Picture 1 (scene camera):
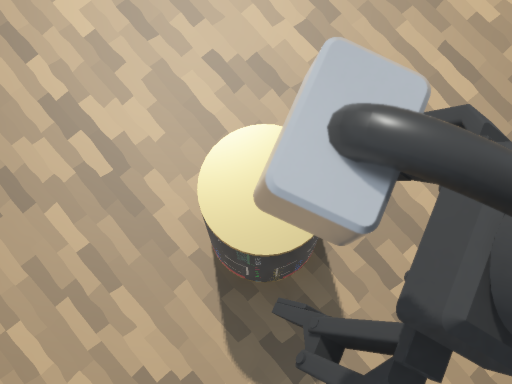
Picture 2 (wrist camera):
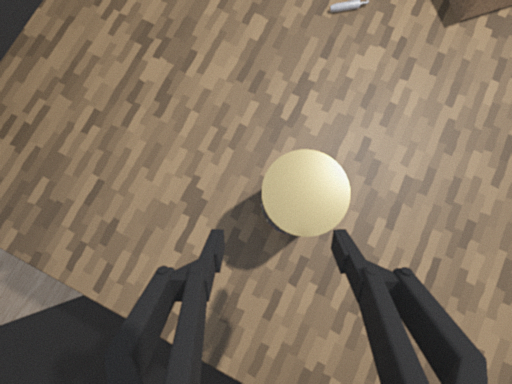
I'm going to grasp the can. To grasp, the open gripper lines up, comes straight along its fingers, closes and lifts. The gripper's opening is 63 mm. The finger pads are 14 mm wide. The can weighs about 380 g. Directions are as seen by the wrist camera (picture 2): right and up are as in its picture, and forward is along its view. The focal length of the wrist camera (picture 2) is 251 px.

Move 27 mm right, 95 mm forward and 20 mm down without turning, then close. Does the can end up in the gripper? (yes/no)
no
